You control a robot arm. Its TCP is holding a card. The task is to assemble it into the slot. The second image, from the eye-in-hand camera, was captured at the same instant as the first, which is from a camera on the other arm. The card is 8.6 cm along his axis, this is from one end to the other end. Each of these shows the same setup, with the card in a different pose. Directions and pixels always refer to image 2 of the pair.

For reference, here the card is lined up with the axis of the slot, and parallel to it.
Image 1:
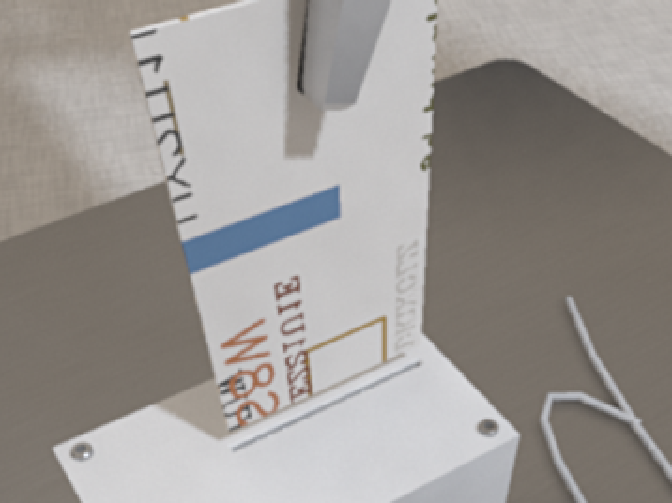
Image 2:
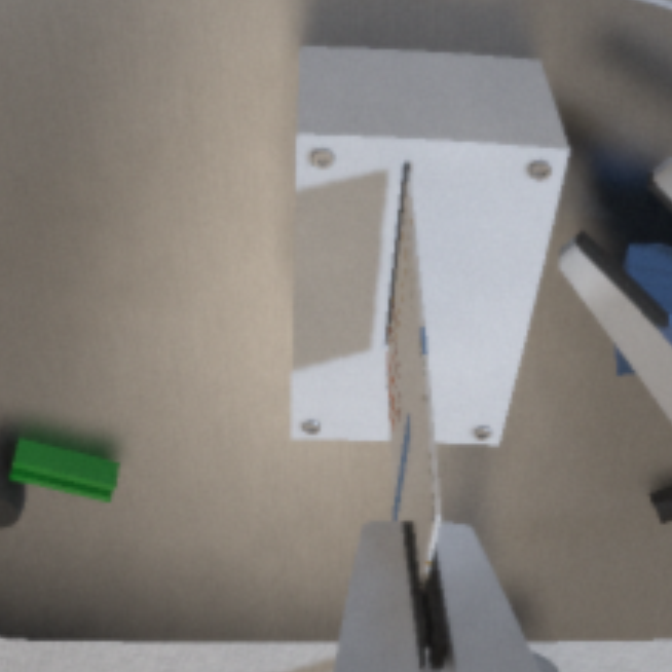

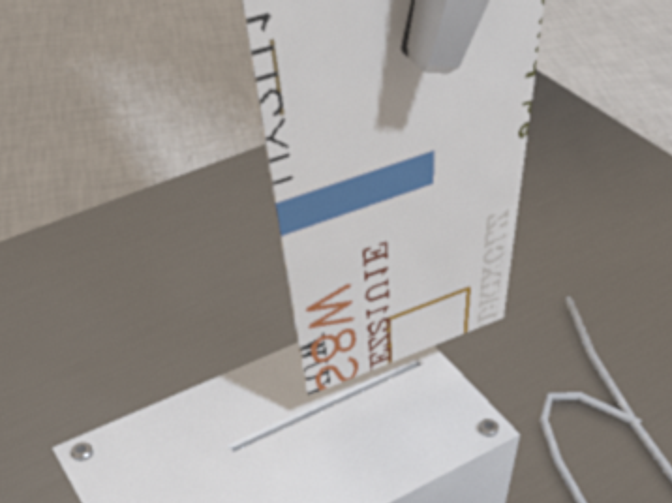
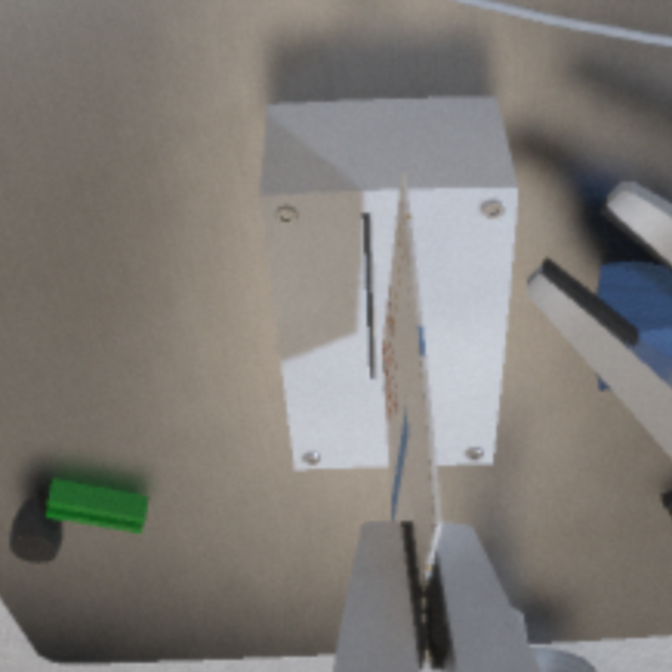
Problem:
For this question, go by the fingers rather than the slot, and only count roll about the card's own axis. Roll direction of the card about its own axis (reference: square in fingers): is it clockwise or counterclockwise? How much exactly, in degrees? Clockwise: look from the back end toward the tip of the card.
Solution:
0 degrees
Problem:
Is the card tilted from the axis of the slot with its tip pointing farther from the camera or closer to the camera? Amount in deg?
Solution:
Closer, 2 degrees
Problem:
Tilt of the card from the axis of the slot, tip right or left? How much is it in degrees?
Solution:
Left, 1 degree
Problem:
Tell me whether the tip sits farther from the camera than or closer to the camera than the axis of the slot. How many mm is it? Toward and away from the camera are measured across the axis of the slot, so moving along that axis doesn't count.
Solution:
Closer, 19.6 mm
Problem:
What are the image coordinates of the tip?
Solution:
[392, 268]
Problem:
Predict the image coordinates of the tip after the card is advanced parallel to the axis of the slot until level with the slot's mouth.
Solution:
[390, 239]
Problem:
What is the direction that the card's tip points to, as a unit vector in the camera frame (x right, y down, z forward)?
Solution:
[0.00, -0.84, 0.54]

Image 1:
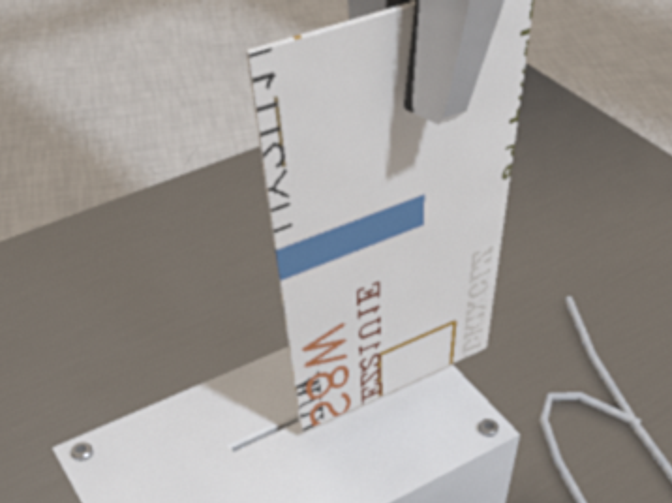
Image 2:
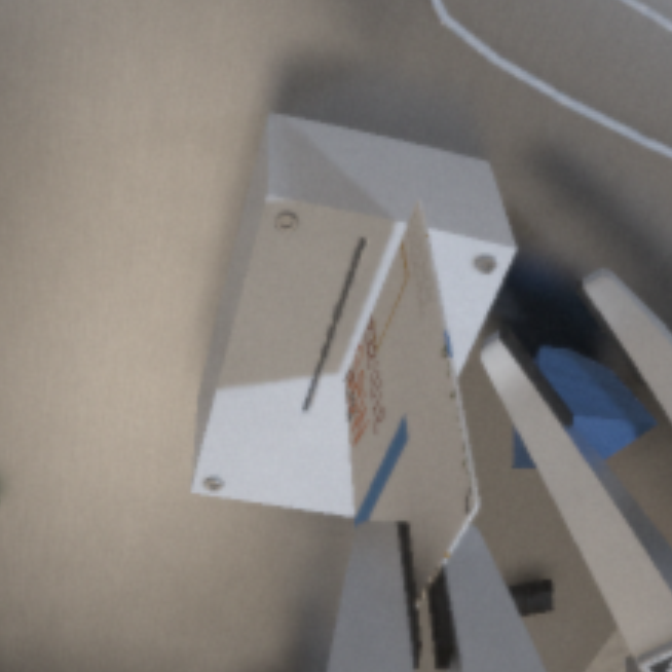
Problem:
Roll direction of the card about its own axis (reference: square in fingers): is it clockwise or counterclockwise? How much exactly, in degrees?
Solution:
Clockwise, 14 degrees
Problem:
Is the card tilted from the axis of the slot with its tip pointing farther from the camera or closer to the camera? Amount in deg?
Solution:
Closer, 1 degree
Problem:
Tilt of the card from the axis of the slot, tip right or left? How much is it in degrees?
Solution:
0 degrees
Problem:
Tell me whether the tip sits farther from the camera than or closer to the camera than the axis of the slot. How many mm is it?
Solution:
Closer, 12.2 mm
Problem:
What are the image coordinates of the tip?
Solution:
[380, 294]
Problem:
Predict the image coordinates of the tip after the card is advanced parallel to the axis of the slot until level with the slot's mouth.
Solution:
[379, 286]
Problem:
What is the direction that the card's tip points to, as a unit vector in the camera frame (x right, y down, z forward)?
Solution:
[-0.02, -0.78, 0.63]

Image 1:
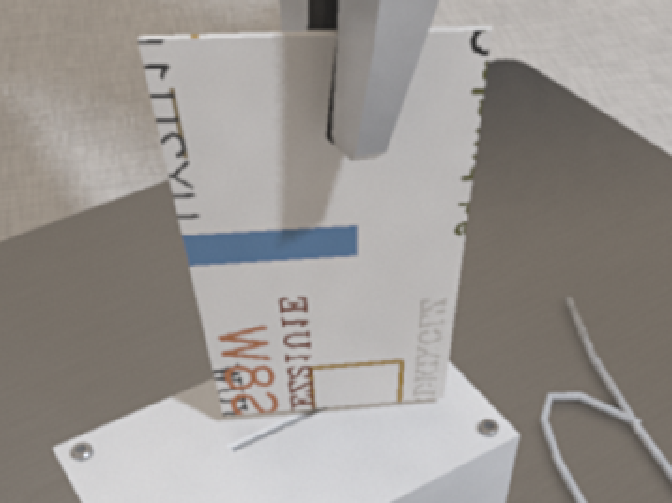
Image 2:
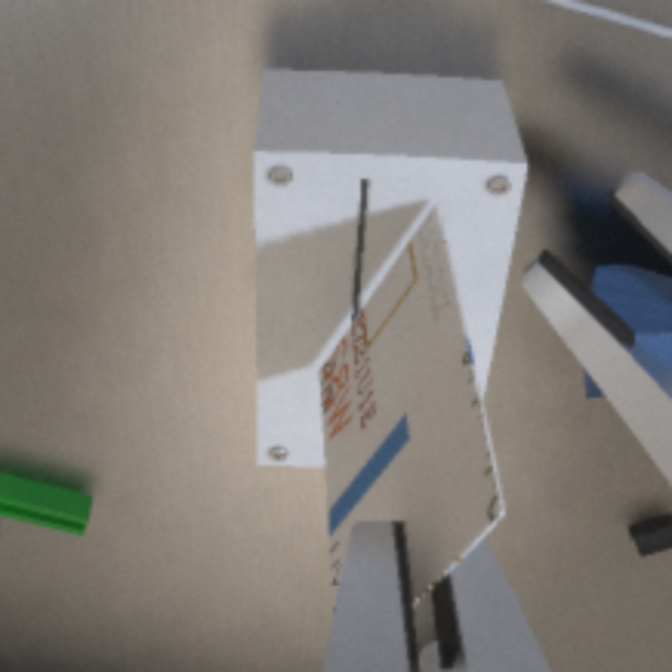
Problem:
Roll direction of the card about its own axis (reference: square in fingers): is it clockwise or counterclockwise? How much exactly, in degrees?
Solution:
Clockwise, 25 degrees
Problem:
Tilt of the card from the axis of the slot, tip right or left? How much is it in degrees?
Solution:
Left, 3 degrees
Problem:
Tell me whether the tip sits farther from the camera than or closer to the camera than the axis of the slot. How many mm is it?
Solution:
Farther, 1.1 mm
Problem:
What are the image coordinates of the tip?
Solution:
[375, 292]
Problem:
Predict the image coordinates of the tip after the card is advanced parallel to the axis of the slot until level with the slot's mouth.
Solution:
[374, 284]
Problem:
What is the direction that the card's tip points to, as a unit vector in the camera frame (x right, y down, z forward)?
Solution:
[-0.03, -0.79, 0.62]

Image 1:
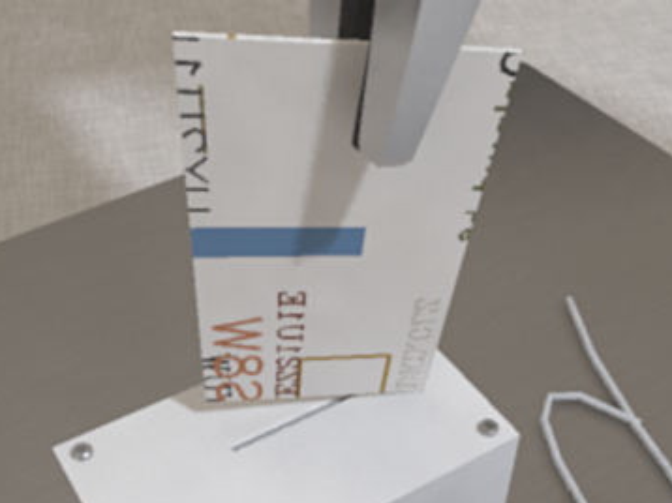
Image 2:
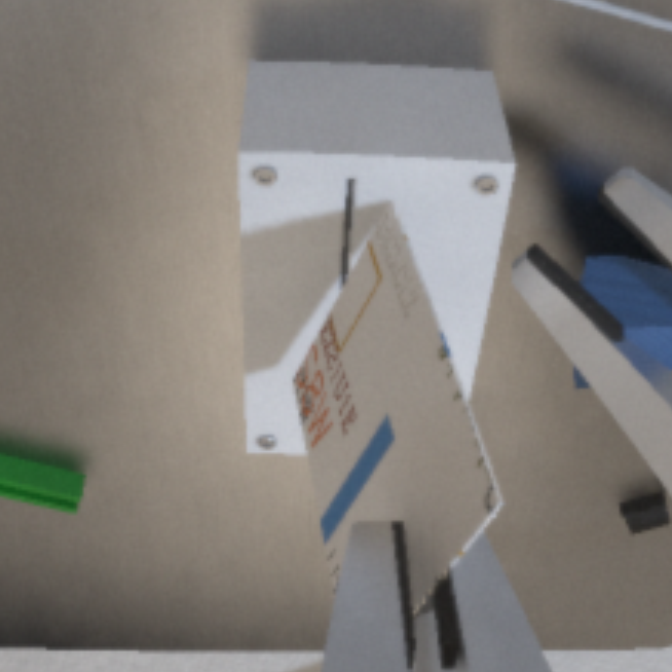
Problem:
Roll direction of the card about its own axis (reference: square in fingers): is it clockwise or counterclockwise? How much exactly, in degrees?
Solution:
Clockwise, 22 degrees
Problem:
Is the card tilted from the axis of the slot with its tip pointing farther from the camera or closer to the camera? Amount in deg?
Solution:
Farther, 3 degrees
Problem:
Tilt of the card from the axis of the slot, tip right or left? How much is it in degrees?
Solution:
Left, 9 degrees
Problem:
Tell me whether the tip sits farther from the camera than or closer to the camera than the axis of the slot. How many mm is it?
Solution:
Farther, 2.5 mm
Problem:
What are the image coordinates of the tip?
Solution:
[339, 295]
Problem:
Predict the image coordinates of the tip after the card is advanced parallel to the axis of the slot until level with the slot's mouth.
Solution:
[339, 285]
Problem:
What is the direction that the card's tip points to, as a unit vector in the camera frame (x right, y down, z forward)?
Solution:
[-0.13, -0.77, 0.62]

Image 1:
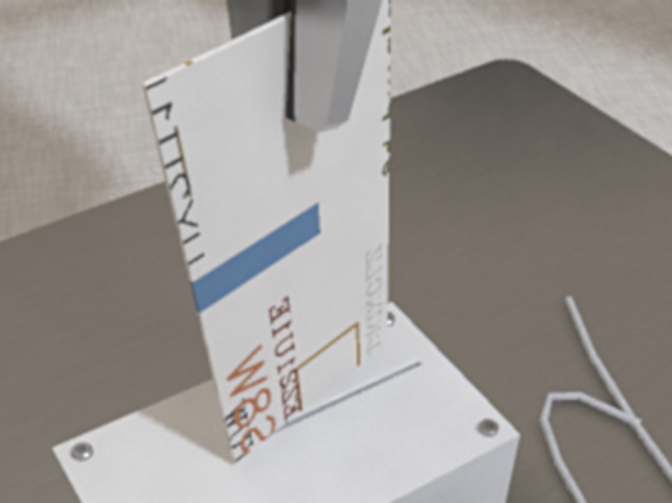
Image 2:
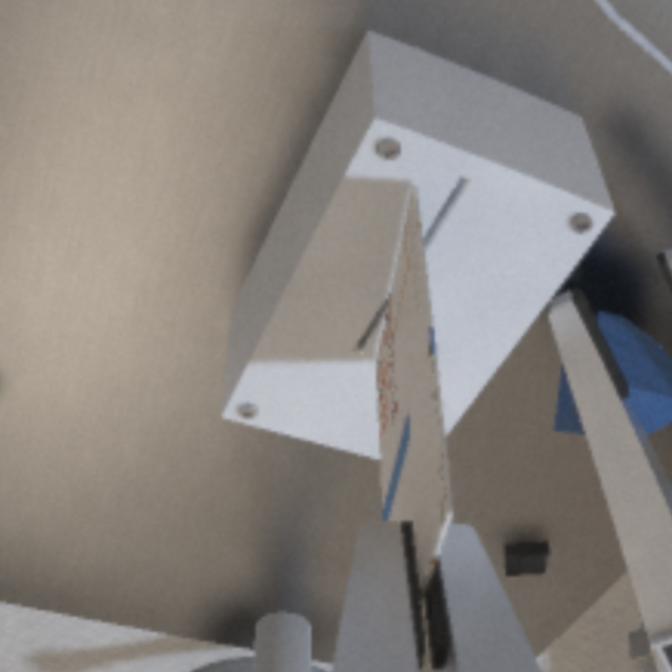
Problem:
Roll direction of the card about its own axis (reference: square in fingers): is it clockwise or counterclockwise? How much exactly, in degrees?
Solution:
Clockwise, 4 degrees
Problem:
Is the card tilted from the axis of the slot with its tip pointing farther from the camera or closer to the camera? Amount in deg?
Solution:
0 degrees
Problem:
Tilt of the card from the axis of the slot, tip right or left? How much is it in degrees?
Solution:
0 degrees
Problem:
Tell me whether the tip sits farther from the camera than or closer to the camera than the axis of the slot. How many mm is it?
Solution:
Farther, 1.9 mm
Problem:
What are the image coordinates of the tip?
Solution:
[394, 281]
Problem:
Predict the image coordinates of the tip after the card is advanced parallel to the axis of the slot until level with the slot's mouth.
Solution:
[394, 277]
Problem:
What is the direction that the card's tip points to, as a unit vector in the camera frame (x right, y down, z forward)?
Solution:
[0.01, -0.81, 0.58]
